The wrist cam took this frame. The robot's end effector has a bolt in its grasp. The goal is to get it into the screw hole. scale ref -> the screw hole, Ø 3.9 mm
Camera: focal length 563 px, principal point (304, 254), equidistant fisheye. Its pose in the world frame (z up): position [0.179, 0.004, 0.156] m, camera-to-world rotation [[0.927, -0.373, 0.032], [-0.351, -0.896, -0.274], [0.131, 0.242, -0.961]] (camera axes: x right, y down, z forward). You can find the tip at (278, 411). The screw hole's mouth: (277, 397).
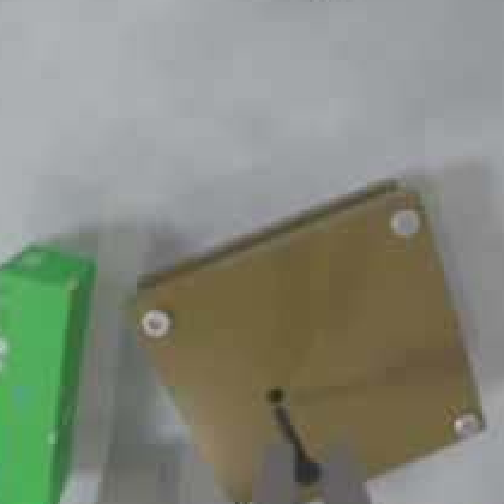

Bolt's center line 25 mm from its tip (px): (307, 474)
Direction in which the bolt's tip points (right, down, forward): [-0.26, -0.24, 0.94]
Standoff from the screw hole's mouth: 3.9 mm
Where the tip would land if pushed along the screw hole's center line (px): (277, 402)
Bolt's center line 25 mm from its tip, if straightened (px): (290, 475)

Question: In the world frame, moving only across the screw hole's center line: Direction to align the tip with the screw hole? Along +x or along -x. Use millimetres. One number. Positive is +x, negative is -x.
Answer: +0.6

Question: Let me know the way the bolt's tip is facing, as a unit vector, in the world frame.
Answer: [-0.12, 0.05, -0.99]

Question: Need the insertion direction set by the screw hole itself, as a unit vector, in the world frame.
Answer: [0.00, 0.00, -1.00]

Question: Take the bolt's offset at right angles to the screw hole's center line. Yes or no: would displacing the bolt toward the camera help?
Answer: Yes

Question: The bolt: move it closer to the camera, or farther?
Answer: Closer

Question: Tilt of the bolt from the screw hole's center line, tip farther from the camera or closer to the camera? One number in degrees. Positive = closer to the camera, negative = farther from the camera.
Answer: +1.4

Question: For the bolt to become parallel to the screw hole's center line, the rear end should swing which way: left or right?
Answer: Left

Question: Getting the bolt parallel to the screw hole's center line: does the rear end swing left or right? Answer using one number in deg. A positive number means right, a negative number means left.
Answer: -7.4
